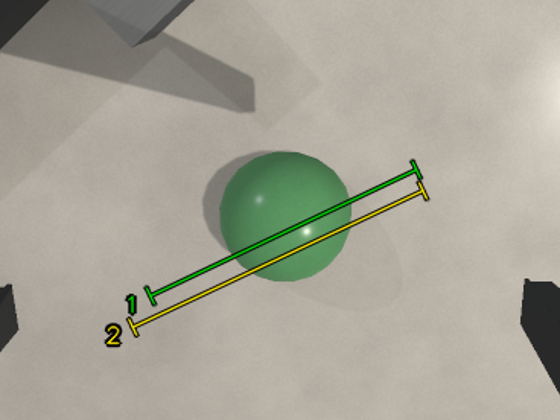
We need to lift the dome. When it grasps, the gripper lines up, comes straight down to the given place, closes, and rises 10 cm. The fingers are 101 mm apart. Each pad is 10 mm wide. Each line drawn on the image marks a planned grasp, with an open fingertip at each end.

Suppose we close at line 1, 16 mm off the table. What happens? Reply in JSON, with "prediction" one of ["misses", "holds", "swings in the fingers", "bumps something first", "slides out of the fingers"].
{"prediction": "slides out of the fingers"}
